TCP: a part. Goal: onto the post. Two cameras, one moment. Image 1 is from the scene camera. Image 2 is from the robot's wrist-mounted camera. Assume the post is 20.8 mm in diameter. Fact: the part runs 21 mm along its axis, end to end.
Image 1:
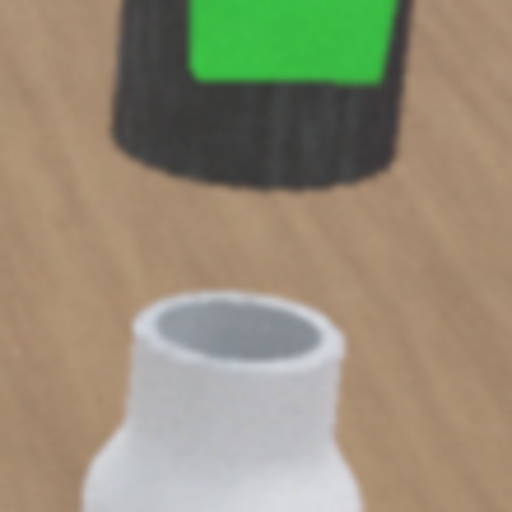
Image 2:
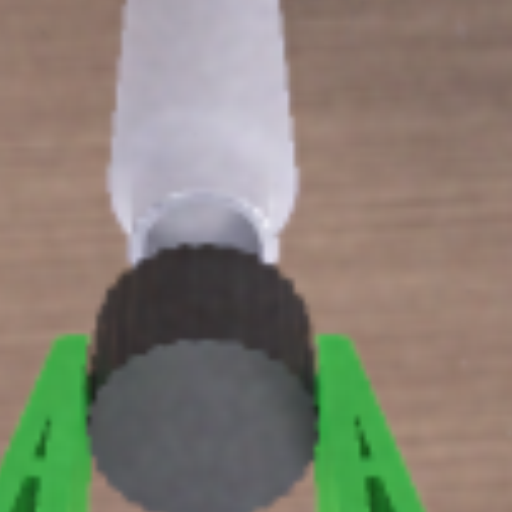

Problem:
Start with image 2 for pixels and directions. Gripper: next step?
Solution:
It's lined up and straight, so guide it straight on.
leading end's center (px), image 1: x=252, y=143
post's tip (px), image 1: x=238, y=330
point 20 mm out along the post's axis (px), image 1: x=256, y=144
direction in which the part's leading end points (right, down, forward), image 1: [-0.01, 0.92, 0.38]
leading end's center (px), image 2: x=203, y=333
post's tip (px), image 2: x=202, y=253
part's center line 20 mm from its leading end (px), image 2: x=202, y=430
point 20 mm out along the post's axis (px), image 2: x=202, y=335
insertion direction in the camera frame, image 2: [0.00, -0.53, 0.85]
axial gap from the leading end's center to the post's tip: 20 mm
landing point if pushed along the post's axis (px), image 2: x=203, y=251
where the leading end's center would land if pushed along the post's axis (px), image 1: x=234, y=329
